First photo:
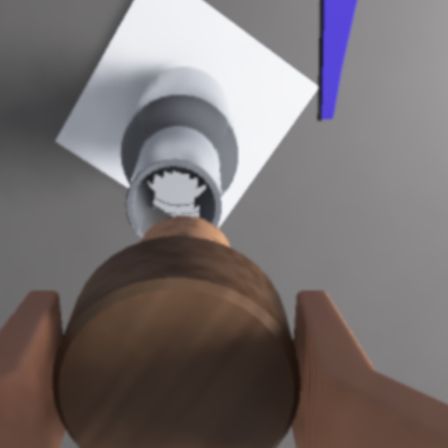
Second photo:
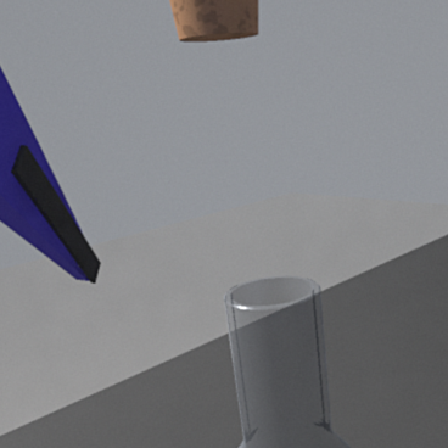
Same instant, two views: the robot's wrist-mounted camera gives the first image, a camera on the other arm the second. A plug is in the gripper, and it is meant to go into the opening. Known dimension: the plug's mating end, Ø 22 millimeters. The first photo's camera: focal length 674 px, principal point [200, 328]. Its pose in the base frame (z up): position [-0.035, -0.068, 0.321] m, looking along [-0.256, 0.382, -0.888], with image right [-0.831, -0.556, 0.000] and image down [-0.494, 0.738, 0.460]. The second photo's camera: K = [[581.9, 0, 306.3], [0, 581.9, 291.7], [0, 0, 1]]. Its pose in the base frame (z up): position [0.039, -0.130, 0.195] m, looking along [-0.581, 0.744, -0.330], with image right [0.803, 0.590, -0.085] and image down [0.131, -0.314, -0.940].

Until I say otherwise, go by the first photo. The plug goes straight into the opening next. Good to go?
No. Shift the plug 3 mm left and 10 mm to the far side. Then push it straight in.
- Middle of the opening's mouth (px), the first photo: [174, 207]
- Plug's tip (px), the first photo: [184, 261]
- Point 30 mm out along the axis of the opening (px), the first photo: [169, 246]
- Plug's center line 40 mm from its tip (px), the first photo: [177, 378]
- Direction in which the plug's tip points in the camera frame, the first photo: [0.00, -0.46, 0.89]
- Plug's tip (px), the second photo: [219, 37]
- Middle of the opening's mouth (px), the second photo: [272, 290]
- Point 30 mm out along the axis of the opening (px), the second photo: [259, 179]
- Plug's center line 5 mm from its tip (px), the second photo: [216, 12]
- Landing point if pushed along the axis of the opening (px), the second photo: [252, 304]
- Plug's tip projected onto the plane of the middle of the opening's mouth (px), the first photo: [189, 173]
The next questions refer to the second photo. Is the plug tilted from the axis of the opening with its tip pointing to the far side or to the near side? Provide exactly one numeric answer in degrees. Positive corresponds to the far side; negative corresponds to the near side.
0.0
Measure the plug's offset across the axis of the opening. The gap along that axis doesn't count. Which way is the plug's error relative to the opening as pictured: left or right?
Left
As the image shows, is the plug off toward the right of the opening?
No
